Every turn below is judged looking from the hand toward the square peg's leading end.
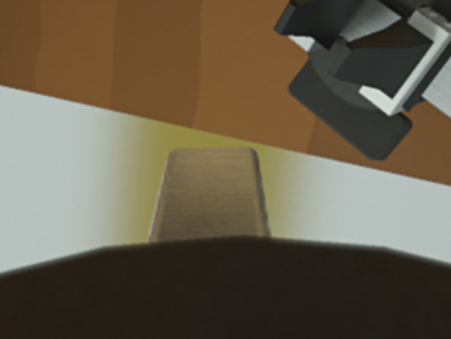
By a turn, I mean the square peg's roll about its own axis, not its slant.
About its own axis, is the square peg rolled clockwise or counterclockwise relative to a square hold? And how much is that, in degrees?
Counterclockwise, 2 degrees
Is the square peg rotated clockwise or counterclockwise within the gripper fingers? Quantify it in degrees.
Counterclockwise, 2 degrees
